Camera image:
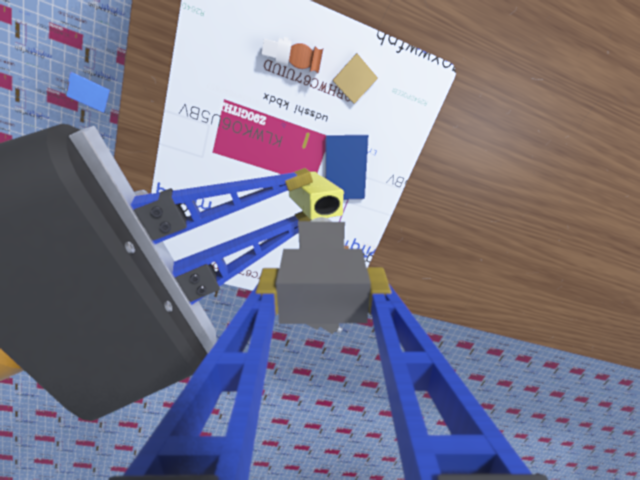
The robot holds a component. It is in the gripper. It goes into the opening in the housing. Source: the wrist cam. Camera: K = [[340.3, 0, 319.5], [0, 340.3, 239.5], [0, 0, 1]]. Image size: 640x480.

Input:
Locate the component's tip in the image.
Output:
(321,224)
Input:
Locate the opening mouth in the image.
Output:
(327,205)
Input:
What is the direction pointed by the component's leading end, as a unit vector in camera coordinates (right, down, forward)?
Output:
[-0.01, -0.45, 0.89]
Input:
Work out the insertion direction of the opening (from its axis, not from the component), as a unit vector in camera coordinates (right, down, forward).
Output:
[-0.36, -0.40, 0.84]
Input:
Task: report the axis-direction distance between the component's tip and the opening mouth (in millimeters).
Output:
13 mm
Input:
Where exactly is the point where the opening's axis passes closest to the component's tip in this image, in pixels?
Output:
(338,214)
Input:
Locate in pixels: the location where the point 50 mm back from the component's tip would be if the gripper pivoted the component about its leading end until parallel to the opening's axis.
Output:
(374,277)
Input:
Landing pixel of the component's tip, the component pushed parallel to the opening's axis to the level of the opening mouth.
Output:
(311,214)
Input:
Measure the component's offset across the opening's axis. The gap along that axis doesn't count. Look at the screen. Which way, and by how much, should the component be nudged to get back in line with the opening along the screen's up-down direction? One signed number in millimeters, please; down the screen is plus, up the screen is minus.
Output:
-4 mm
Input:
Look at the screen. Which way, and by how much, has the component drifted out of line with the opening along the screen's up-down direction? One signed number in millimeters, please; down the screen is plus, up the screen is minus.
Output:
+4 mm
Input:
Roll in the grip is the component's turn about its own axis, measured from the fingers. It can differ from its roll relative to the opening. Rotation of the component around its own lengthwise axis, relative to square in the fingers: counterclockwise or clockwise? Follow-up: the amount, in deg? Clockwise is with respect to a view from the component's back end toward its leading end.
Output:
0°
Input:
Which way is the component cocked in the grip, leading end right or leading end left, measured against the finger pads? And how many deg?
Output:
0°
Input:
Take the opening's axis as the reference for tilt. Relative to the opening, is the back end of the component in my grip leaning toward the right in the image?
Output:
No
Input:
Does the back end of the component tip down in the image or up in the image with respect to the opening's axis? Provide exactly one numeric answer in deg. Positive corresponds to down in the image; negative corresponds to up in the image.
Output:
1
